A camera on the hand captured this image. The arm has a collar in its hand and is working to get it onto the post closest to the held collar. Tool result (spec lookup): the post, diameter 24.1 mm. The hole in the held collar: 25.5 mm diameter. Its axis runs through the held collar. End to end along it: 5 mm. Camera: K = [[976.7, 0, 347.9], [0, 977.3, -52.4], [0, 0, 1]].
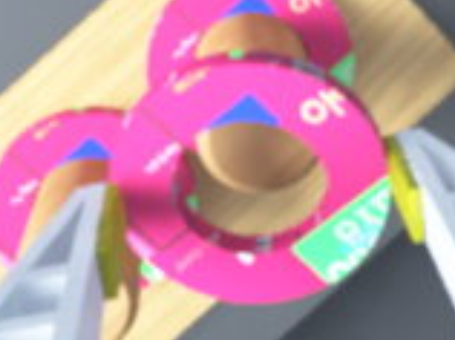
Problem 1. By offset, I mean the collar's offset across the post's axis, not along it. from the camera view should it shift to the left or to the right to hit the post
to the right
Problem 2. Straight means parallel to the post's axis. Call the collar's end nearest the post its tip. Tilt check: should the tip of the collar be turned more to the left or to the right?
left
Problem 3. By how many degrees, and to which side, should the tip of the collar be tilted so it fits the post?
10° to the left
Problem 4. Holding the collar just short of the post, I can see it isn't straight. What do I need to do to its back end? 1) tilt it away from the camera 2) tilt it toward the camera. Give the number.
2
